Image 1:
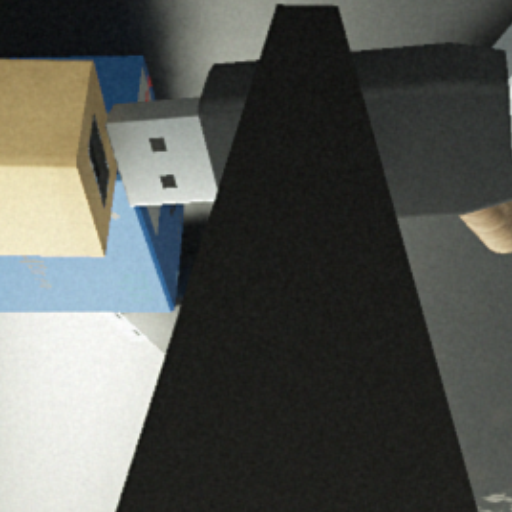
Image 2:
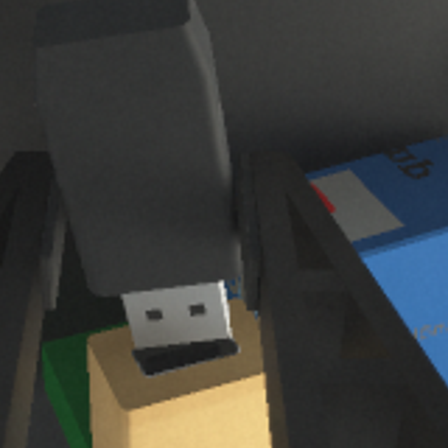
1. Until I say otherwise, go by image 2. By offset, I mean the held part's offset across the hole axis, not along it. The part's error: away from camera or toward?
Away from the camera.

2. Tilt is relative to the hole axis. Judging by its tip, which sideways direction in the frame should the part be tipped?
Left

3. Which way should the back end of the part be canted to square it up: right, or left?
It should be canted right.

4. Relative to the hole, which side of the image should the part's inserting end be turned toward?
Left

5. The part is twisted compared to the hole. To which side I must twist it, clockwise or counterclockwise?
Counterclockwise

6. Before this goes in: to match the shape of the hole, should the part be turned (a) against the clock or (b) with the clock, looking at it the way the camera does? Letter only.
a

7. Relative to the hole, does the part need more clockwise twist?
No.

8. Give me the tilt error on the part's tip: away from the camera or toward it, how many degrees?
Away from the camera, 5°
